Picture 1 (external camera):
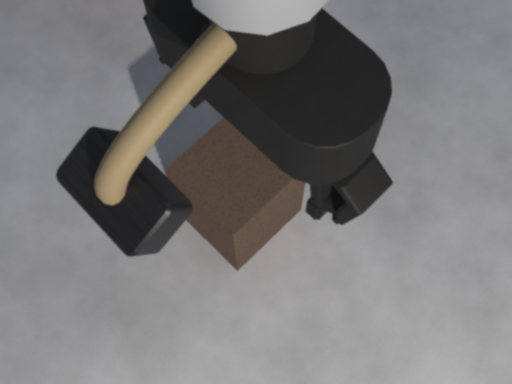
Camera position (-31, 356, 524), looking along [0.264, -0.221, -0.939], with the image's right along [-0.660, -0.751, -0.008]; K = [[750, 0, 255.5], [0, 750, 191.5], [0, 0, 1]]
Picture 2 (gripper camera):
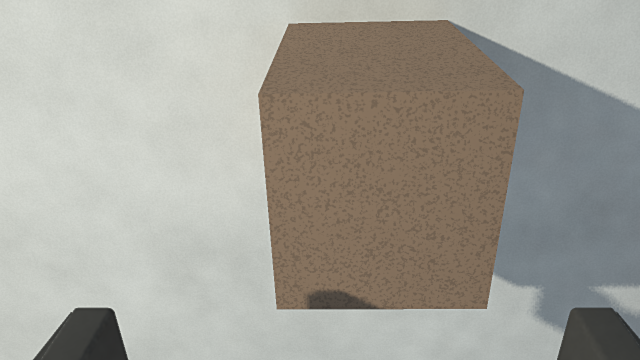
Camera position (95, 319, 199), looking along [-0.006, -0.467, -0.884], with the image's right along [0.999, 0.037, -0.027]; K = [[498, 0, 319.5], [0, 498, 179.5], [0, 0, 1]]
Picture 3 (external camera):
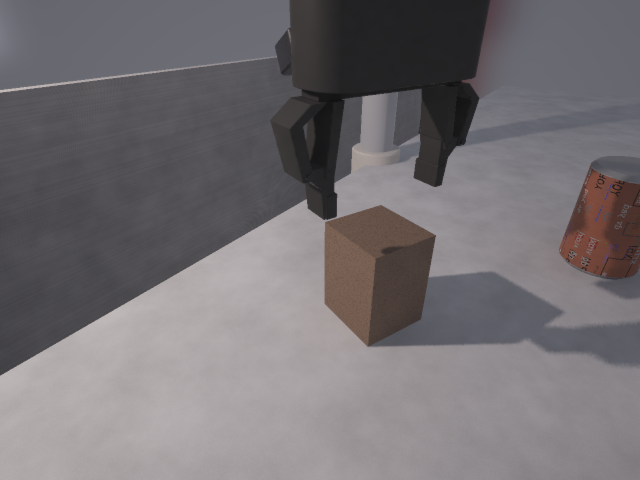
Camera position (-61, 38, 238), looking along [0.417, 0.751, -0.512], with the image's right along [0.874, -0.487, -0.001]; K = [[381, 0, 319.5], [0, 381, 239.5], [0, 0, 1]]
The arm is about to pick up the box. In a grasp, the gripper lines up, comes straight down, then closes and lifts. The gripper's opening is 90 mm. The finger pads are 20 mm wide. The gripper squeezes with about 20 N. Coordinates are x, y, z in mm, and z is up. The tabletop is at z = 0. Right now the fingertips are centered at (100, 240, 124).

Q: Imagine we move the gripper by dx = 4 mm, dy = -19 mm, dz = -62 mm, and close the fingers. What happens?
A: It's held firmly, and lifts cleanly.

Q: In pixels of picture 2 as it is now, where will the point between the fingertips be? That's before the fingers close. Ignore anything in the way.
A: (346, 249)

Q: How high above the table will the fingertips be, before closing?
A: 62 mm
